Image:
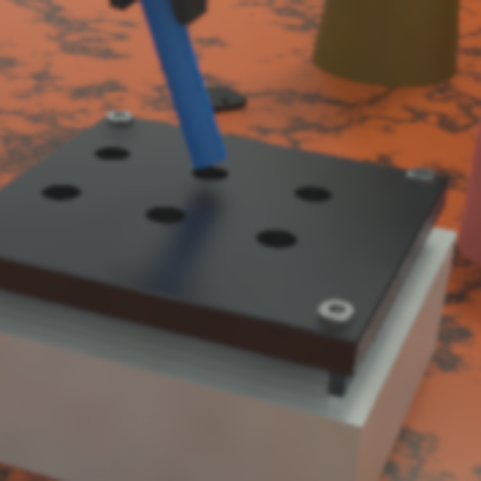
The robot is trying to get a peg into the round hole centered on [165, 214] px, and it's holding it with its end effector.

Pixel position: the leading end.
x=210, y=162

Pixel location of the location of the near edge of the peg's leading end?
x=209, y=165

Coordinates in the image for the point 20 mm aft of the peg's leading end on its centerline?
x=180, y=67

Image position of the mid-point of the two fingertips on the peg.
x=158, y=9

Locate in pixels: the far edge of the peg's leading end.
x=211, y=158

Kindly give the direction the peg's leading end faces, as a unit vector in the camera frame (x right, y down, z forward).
[0.30, 0.88, 0.36]

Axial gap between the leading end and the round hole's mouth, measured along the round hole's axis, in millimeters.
4.3 mm

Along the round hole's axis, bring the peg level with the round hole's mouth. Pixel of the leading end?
x=209, y=181

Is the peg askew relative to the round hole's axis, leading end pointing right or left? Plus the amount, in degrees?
20 degrees right

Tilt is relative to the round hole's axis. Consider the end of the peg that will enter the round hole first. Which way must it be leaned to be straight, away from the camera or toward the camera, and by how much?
Away from the camera, 13°

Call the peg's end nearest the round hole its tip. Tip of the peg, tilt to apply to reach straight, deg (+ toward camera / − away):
-13°

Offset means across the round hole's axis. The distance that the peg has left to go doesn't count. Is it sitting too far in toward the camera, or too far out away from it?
Too far out away from it

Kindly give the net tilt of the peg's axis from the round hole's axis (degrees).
24
